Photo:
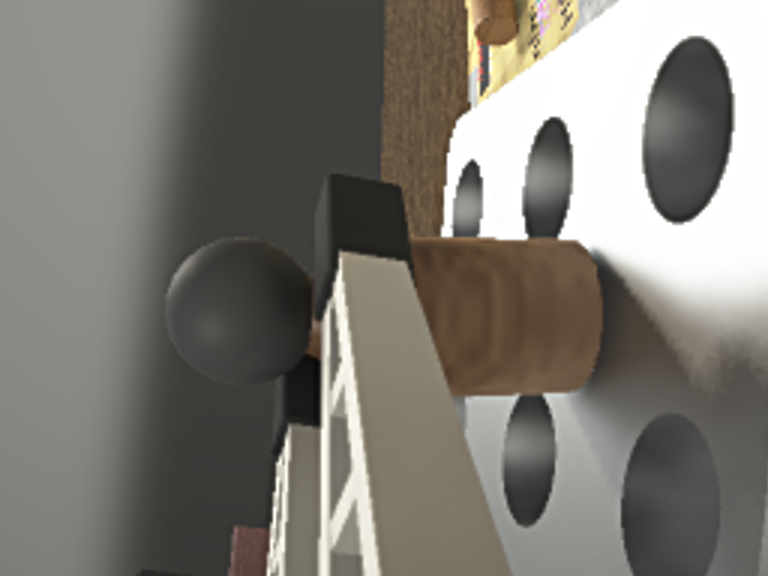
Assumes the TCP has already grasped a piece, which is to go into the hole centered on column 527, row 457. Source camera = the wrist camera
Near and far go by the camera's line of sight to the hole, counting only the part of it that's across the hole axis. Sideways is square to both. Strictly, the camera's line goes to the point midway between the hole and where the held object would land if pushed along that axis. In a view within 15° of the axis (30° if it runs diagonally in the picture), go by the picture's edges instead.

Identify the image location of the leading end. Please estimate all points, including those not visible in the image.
(571, 314)
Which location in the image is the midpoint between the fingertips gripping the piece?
(336, 276)
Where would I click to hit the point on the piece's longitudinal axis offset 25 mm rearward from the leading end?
(404, 316)
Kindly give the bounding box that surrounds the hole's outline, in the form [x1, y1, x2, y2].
[502, 388, 555, 527]
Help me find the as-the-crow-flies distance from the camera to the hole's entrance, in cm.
15.4 cm
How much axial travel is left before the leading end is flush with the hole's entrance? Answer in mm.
0.9 mm
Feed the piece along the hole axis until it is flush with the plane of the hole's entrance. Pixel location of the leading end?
(576, 315)
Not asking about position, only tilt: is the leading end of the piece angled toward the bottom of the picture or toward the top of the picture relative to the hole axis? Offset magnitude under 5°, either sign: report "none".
none
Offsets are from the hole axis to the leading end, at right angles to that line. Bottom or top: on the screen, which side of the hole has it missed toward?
top
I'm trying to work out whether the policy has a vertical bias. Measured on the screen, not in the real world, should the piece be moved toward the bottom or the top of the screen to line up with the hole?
Bottom
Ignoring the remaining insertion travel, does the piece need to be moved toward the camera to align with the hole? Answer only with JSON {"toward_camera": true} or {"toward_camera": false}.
{"toward_camera": false}
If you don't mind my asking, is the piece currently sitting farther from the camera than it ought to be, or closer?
closer
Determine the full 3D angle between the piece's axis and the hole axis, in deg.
4
